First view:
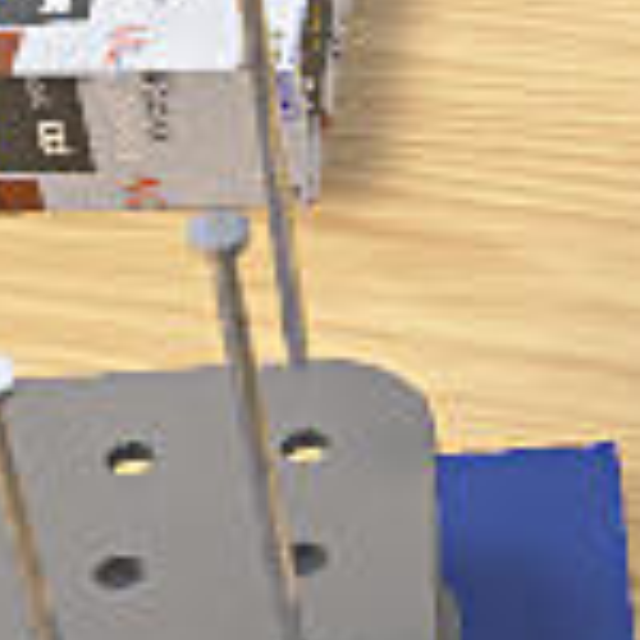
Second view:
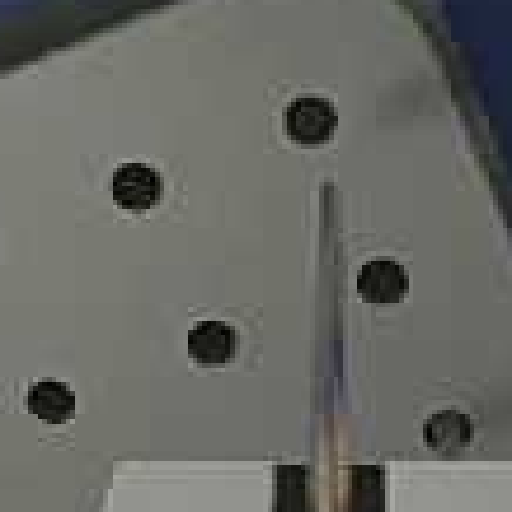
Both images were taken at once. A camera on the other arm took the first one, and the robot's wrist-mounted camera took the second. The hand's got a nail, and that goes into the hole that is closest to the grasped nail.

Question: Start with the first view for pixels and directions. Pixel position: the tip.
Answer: [301, 378]
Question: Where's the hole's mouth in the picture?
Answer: [305, 445]
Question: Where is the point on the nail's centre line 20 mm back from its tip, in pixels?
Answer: [275, 189]
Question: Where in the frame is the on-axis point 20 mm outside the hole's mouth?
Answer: [275, 265]
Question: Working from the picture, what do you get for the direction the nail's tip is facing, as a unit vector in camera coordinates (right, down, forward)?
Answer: [-0.01, 0.69, 0.72]
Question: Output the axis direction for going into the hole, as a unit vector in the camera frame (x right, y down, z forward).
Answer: [0.01, 0.70, 0.72]
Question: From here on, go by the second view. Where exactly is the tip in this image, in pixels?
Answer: [328, 183]
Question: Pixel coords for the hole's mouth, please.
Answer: [310, 120]
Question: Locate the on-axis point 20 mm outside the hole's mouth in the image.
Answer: [300, 211]
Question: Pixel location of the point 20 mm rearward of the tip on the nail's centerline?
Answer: [328, 288]
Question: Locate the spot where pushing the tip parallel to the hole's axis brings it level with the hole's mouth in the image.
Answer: [331, 142]
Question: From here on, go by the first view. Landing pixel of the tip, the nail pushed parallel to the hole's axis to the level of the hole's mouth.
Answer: [315, 461]
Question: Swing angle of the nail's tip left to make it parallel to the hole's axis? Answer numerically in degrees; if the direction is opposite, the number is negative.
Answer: -1
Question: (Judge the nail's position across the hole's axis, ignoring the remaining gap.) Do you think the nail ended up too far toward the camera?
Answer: Yes
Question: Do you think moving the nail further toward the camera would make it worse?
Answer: Yes
